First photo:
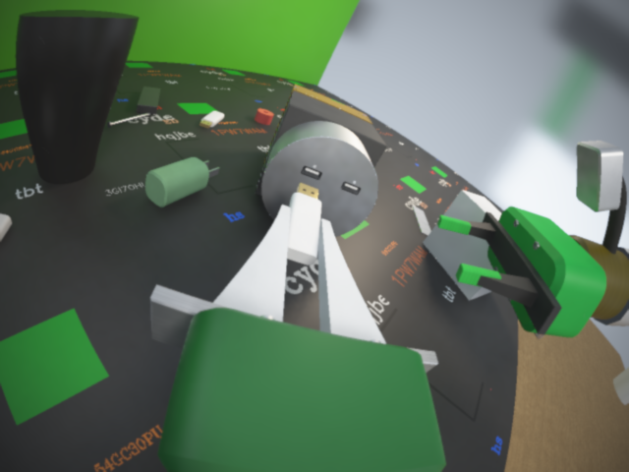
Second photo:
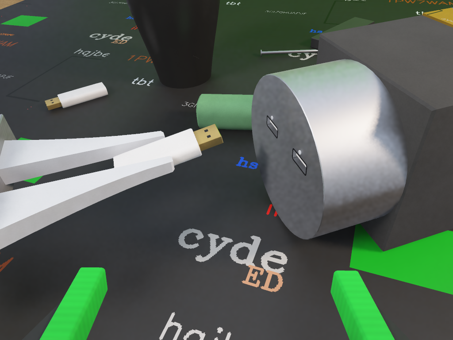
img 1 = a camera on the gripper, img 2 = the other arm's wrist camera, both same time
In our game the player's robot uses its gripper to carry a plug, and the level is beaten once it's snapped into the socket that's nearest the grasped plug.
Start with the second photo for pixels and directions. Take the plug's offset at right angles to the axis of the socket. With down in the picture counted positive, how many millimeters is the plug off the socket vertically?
-2.9 mm

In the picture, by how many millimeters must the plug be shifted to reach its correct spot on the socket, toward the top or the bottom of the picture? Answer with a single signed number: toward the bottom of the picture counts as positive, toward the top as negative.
+2.9 mm

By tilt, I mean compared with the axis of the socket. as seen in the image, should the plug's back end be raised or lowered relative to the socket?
it should be raised.

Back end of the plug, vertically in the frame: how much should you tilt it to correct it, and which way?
7°, up

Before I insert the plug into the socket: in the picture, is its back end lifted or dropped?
Dropped

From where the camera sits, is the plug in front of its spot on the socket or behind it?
behind

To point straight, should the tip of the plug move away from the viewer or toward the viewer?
away

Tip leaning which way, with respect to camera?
Toward the camera.

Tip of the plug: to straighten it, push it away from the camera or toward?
Away
